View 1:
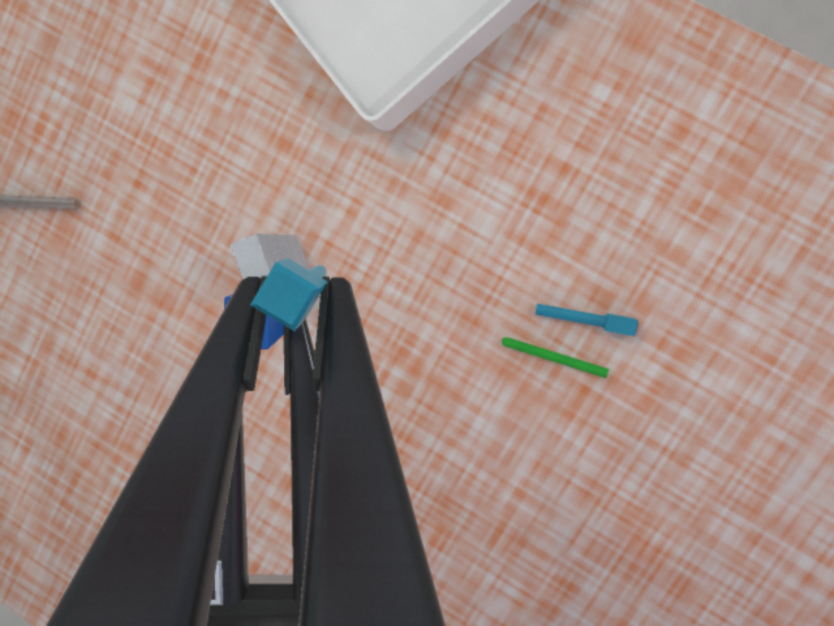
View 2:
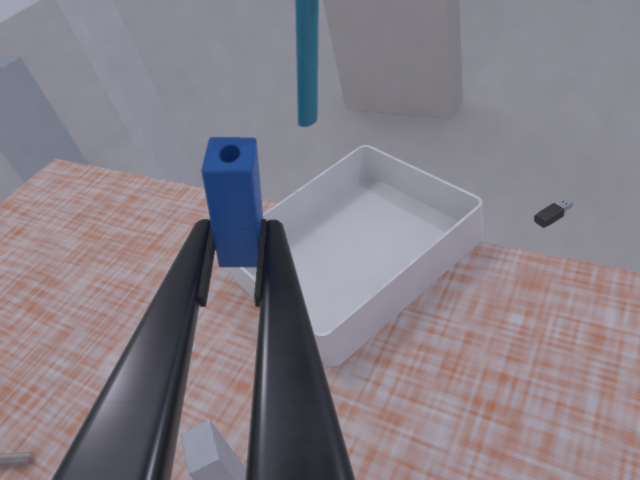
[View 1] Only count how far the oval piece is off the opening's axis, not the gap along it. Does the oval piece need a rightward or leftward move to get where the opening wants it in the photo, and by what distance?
Leftward, 21.3 mm
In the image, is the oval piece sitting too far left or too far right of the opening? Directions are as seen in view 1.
Right
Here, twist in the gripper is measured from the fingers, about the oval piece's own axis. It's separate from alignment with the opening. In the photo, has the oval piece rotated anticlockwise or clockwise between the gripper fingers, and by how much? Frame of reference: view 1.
It has rotated 31° clockwise between the fingers.
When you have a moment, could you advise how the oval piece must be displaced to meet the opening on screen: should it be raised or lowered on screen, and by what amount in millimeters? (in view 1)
Lowered, 14.0 mm
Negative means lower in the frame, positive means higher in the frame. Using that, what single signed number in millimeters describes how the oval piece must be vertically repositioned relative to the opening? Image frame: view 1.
-14.0 mm
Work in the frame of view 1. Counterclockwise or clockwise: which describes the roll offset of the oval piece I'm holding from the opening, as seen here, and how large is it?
Clockwise, 31°.
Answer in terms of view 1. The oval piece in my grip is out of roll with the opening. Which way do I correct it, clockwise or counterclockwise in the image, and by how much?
Counterclockwise, by 31°.
